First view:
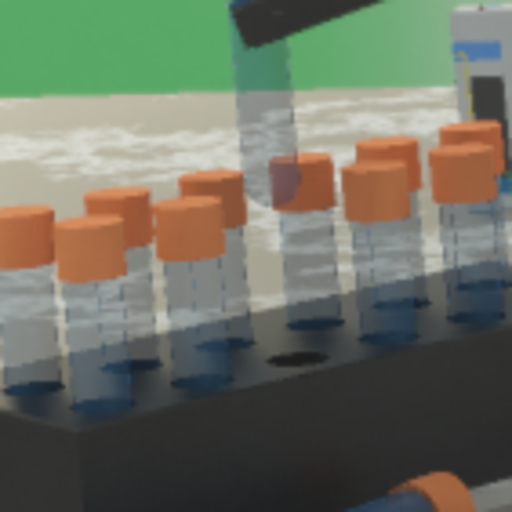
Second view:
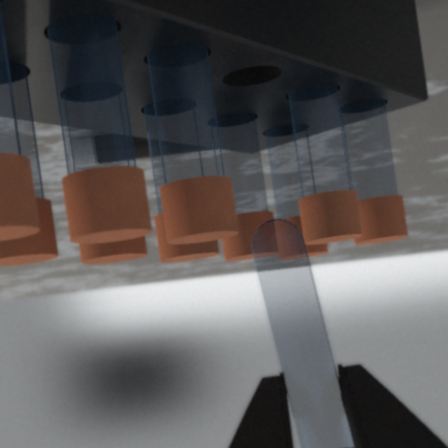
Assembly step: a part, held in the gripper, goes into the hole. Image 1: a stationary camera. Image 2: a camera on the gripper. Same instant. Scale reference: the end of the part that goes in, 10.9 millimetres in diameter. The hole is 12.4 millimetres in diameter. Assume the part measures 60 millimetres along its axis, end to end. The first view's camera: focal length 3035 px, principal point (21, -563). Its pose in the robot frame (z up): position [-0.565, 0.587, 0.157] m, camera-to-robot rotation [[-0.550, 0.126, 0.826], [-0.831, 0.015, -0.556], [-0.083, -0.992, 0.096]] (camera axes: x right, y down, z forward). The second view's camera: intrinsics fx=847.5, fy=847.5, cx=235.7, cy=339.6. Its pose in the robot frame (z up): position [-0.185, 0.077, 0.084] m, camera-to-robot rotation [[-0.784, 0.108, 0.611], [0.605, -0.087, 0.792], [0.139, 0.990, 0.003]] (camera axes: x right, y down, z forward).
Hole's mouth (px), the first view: (297, 359)
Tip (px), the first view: (273, 205)
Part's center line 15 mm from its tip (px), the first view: (266, 128)
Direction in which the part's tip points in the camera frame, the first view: [0.09, 1.00, 0.01]
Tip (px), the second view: (271, 220)
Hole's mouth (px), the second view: (252, 76)
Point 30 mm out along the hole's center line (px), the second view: (272, 222)
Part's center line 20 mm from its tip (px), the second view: (295, 314)
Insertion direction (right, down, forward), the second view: [-0.14, -0.99, 0.00]
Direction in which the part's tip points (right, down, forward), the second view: [-0.24, -0.97, 0.00]
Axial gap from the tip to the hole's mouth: 29.2 mm
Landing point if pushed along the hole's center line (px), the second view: (252, 79)
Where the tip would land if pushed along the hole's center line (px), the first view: (287, 360)
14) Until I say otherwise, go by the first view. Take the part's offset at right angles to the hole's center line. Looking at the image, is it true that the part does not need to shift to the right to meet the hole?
No
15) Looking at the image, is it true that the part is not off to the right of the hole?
Yes
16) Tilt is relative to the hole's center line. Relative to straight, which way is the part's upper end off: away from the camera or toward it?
Its upper end is off toward the camera.
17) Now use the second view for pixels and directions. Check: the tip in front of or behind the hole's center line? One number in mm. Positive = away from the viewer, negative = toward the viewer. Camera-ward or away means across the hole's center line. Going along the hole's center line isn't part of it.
+2.0
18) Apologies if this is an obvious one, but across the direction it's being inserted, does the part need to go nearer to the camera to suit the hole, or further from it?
nearer
